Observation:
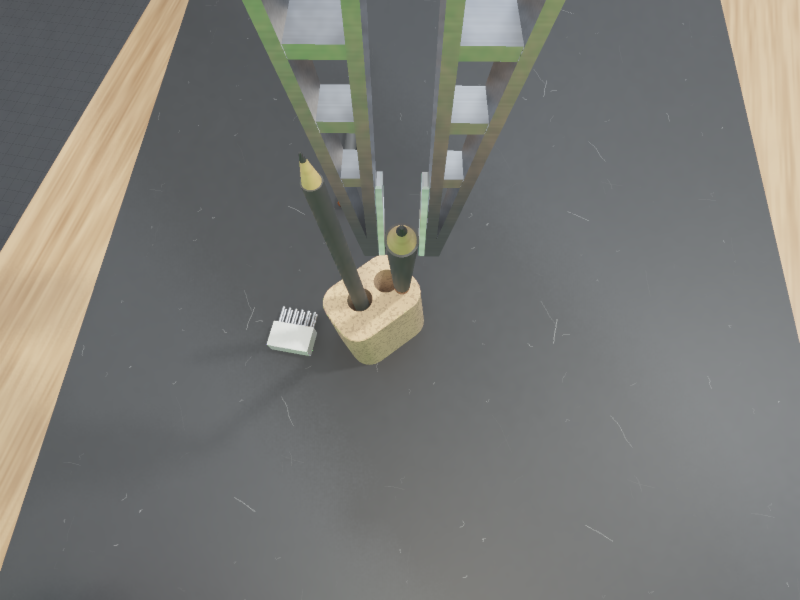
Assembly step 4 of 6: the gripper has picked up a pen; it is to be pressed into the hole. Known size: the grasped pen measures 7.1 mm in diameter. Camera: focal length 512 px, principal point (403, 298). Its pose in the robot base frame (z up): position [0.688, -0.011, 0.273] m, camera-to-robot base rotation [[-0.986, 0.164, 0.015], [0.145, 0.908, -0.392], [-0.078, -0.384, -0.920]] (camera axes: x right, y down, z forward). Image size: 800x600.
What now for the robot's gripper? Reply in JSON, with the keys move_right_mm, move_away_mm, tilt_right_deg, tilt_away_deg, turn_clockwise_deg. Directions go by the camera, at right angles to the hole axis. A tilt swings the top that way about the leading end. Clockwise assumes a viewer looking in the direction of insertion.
{"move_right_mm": -6.5, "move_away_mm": 6.6, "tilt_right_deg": 0, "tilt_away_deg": 20, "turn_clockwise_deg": 0}
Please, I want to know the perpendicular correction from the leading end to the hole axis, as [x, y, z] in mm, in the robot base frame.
[6.9, -6.1, 0.0]
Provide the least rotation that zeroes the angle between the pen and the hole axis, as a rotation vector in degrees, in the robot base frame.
[20, 1, 0]
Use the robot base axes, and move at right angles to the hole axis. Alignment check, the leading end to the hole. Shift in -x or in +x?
+x
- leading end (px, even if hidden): (402, 286)
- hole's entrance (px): (386, 281)
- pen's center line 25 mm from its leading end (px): (401, 282)
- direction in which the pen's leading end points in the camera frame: [0.00, 0.05, 1.00]
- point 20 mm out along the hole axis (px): (381, 261)
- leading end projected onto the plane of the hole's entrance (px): (402, 290)
